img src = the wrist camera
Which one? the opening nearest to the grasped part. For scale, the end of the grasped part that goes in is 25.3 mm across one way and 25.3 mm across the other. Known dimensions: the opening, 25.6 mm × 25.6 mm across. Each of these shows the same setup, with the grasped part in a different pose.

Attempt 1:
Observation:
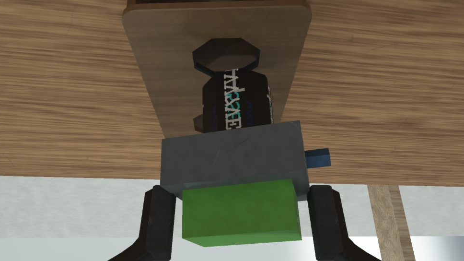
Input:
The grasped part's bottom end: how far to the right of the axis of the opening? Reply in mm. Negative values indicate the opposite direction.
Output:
3.7
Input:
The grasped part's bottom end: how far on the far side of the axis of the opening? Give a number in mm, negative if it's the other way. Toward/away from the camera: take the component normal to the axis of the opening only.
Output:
0.9
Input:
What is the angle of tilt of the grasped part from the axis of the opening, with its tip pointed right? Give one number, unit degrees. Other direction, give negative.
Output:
0
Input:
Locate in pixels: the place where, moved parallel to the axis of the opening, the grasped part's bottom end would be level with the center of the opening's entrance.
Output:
(235, 60)

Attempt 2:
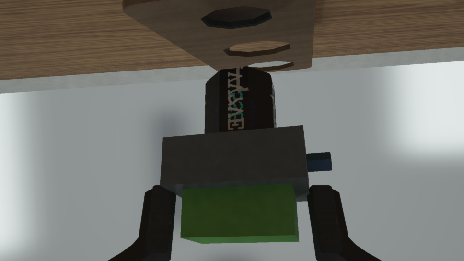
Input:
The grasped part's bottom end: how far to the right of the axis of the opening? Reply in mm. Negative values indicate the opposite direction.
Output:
-0.3
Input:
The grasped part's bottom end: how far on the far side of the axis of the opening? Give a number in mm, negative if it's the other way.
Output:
-2.2
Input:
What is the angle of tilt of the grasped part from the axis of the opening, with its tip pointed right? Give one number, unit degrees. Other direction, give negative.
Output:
2
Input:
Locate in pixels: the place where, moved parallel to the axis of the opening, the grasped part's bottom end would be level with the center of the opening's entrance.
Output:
(236, 17)

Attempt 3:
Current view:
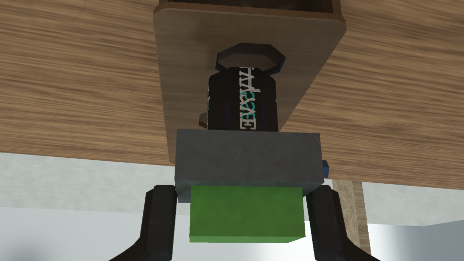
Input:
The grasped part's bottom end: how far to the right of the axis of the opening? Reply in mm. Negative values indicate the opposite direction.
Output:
-3.8
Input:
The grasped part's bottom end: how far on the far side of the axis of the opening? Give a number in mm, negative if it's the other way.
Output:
-0.7
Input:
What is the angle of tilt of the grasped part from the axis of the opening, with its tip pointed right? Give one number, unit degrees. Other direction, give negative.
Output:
0
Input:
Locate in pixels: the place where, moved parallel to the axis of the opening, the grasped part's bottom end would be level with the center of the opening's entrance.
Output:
(240, 62)

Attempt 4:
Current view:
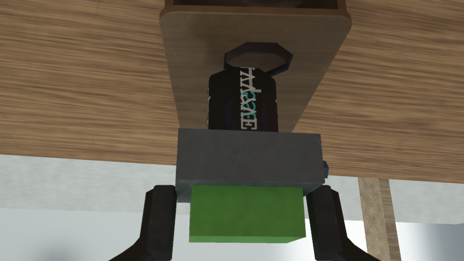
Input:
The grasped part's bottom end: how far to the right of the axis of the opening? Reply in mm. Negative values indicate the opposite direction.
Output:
-6.9
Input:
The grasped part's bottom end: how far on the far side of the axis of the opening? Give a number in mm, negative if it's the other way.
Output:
-2.0
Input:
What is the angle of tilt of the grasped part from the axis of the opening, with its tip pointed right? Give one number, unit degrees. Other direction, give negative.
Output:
0
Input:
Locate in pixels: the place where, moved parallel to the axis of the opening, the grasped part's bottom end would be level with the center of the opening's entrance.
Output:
(240, 60)

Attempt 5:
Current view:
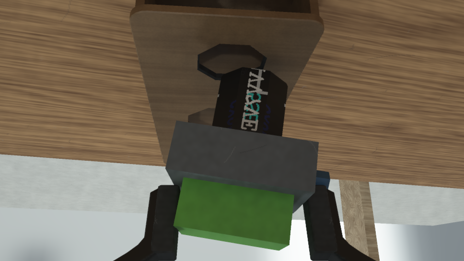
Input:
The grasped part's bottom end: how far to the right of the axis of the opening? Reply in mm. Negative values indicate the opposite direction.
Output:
8.8
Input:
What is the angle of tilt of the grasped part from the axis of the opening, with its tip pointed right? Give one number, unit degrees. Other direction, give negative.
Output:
9
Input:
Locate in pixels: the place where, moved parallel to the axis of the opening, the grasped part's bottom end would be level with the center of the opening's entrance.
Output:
(253, 63)

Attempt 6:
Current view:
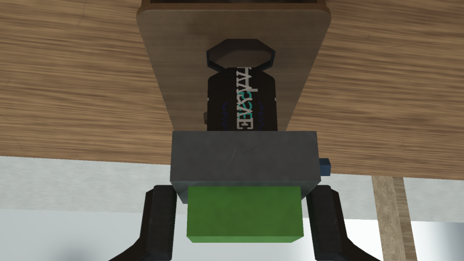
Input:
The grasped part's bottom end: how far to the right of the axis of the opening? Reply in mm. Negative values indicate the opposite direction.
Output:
0.0
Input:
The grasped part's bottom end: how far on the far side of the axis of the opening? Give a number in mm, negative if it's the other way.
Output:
0.0
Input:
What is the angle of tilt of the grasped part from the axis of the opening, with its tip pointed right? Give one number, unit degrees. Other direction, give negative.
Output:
0
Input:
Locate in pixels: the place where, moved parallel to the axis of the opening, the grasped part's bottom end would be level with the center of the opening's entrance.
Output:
(240, 59)

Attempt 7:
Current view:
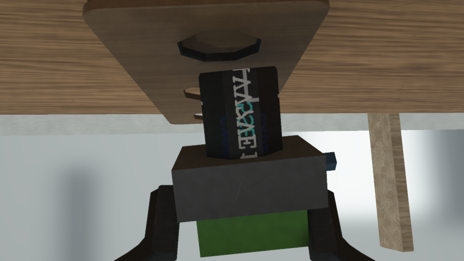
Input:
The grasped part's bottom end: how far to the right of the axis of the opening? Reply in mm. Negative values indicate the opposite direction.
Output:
5.4
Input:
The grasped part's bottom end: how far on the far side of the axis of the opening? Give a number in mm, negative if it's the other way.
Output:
0.5
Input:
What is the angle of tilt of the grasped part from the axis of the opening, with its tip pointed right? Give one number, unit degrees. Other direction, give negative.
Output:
-3
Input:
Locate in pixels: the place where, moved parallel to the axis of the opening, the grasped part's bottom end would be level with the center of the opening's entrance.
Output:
(235, 47)

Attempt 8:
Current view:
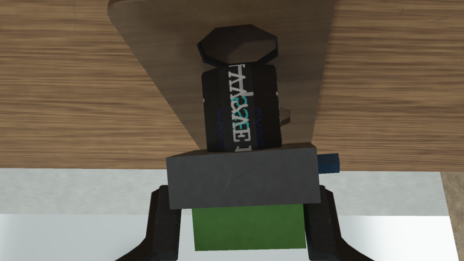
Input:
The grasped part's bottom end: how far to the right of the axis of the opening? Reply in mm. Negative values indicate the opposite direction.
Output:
0.3
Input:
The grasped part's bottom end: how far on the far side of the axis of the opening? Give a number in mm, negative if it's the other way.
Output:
4.0
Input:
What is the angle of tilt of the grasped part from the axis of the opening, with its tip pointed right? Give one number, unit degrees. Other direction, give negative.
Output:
-4
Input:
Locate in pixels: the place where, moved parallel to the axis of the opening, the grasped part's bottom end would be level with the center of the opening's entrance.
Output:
(239, 56)
